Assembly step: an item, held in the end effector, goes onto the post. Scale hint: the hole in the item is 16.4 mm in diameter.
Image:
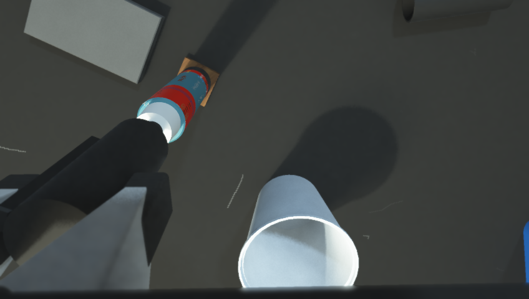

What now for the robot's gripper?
It's lined up and straight, so guide it straight on.
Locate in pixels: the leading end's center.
(139, 145)
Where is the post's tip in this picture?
(145, 139)
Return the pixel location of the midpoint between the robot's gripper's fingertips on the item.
(92, 194)
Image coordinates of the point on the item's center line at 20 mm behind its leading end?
(117, 170)
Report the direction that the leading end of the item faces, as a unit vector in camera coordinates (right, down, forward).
[-0.01, -0.36, 0.93]
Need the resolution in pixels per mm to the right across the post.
2.9
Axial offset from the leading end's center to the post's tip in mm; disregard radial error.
6.3 mm
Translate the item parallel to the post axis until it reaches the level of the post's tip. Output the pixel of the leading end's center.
(145, 139)
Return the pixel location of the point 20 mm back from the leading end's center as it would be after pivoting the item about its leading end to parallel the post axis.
(117, 170)
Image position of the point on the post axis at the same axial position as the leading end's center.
(139, 145)
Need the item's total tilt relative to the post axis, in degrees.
0.0
